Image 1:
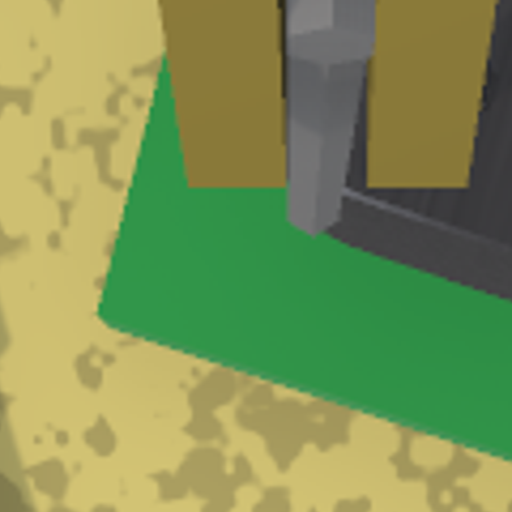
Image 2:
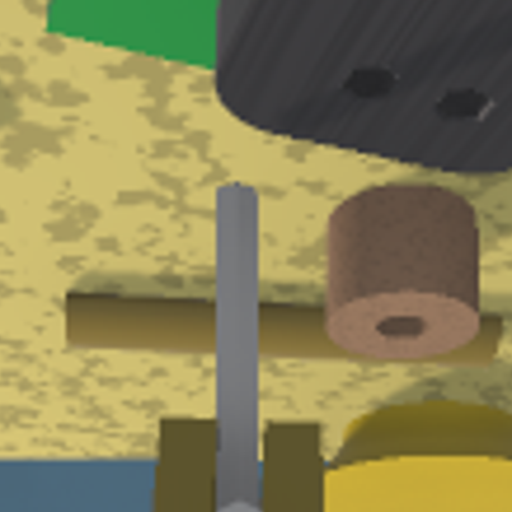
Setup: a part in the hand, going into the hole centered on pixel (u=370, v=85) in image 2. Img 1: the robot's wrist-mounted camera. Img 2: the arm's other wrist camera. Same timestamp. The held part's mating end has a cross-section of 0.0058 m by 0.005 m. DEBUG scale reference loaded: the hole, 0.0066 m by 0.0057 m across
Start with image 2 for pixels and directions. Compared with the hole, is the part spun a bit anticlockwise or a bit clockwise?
anticlockwise
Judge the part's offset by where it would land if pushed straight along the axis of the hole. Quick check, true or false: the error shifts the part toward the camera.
False
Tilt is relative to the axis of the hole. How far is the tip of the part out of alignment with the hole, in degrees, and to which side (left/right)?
2 degrees, left
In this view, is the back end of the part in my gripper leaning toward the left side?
No
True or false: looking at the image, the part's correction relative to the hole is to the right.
True
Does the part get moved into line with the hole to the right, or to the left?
right
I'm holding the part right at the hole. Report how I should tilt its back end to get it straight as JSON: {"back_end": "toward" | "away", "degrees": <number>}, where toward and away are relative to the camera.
{"back_end": "toward", "degrees": 2}
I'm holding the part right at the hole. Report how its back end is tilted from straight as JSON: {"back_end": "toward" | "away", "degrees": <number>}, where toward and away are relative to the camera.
{"back_end": "away", "degrees": 2}
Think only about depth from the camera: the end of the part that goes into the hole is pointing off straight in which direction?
Toward the camera
